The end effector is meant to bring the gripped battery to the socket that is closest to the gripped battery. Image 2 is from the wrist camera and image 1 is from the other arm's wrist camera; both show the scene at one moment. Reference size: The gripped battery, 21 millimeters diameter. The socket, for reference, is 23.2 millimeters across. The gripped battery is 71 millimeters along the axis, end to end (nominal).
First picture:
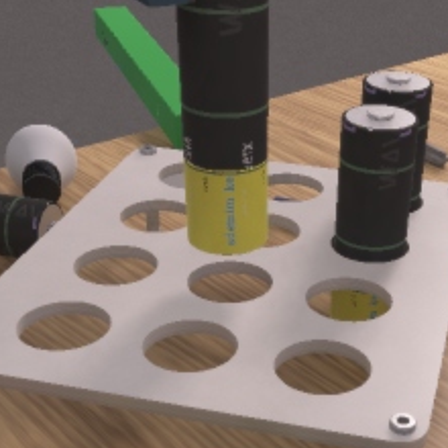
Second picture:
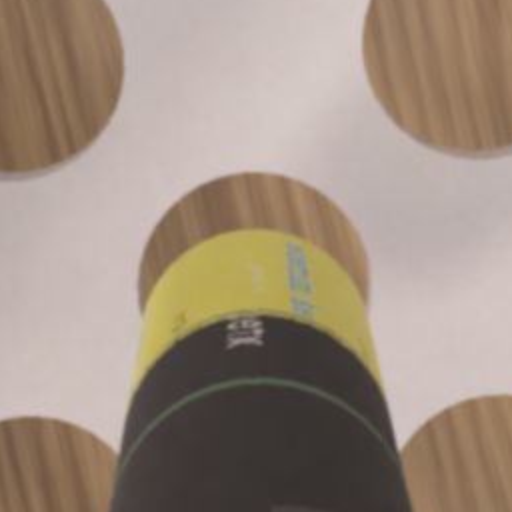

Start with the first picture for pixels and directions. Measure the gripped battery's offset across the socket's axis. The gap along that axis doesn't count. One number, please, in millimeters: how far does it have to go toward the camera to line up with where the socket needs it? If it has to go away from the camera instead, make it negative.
+0.8 mm

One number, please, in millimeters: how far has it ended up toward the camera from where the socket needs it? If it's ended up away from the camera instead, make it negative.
-0.8 mm
